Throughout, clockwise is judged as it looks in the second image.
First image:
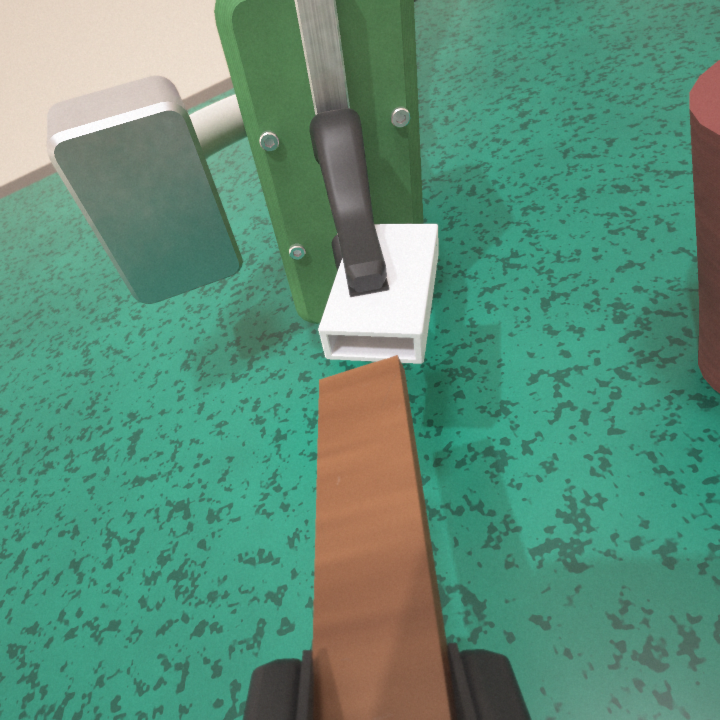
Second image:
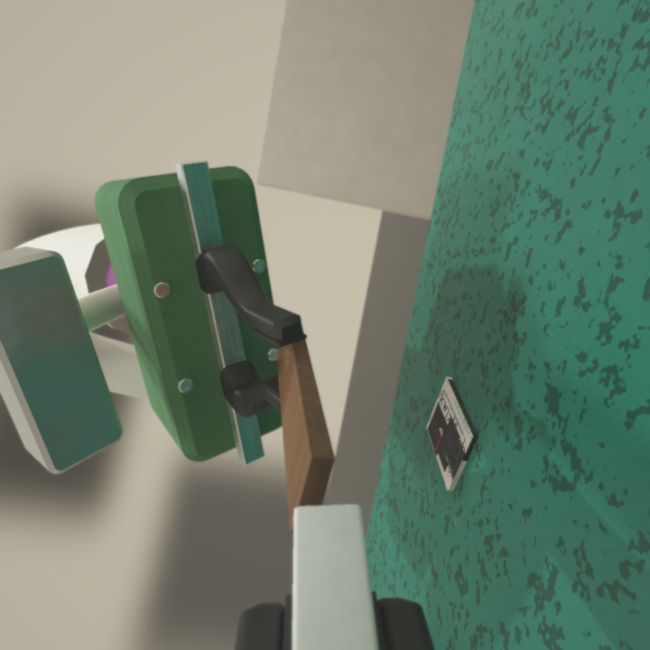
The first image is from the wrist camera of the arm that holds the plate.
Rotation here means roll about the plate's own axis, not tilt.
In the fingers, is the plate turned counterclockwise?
No
